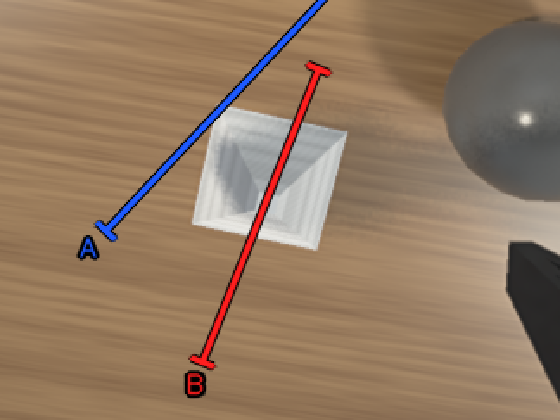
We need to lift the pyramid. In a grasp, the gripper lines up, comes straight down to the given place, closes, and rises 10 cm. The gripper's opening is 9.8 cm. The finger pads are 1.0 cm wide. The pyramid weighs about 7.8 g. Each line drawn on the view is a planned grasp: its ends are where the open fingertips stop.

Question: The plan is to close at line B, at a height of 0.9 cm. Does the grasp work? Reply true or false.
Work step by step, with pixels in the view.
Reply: Open fingertips: (202, 362) and (318, 69)
Way in: clear.
The fingers overlap it by 0.6 cm from their tips.
They meet a corner or a slope.
That's too steep for friction to hold.
Answer: false
